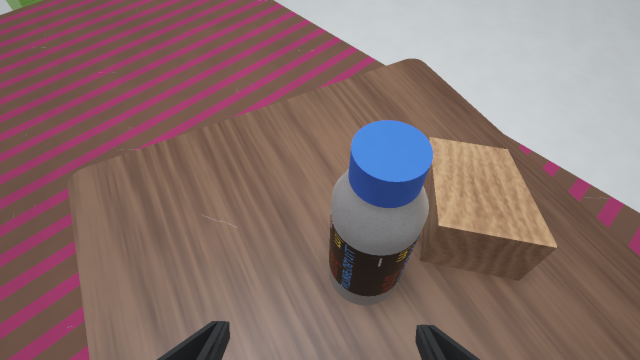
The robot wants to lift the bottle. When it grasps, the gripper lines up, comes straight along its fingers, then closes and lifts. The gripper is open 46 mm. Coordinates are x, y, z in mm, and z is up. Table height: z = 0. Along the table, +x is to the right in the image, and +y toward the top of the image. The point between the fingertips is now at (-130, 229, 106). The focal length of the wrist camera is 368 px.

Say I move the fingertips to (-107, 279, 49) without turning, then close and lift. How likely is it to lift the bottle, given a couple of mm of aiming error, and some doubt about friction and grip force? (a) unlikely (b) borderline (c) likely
b

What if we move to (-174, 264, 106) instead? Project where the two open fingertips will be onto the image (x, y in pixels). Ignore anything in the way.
(102, 209) and (252, 211)

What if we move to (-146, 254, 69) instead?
(213, 286) and (338, 288)

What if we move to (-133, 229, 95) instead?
(226, 339) and (396, 343)

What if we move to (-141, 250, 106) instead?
(198, 250) and (361, 253)

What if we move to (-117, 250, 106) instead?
(285, 252) and (449, 255)

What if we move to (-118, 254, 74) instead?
(289, 279) and (418, 281)

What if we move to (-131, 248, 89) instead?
(245, 281) and (390, 283)
